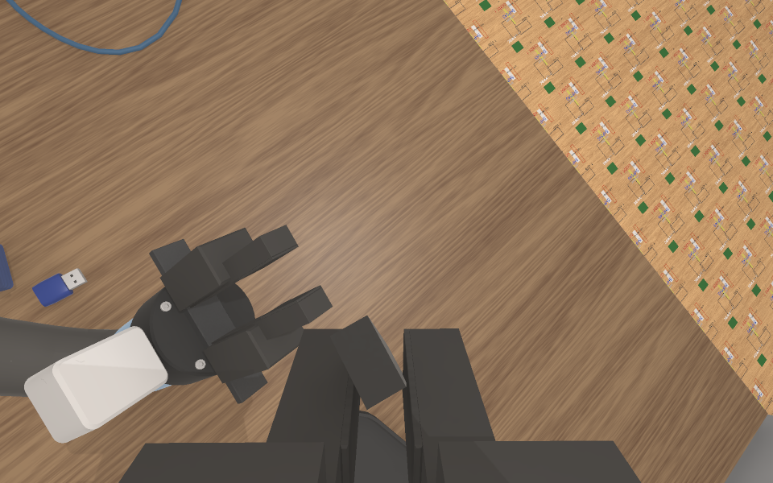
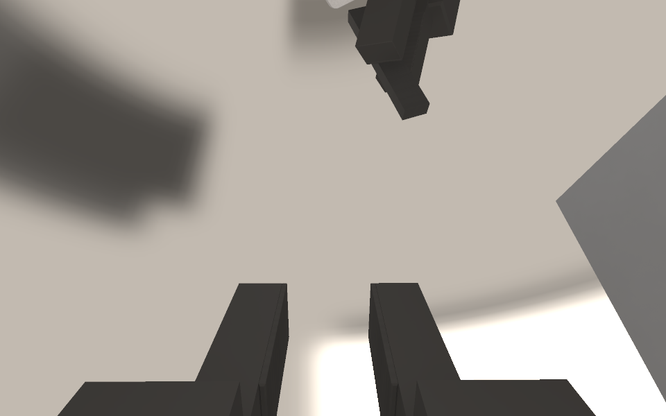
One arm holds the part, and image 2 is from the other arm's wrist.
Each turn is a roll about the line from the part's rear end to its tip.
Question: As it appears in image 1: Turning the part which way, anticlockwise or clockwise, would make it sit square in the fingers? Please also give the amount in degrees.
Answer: 29.0° clockwise
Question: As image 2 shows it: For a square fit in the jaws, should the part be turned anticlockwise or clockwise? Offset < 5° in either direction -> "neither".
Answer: Anticlockwise
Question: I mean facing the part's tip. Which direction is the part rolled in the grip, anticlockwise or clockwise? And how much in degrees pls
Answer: 29.0° clockwise
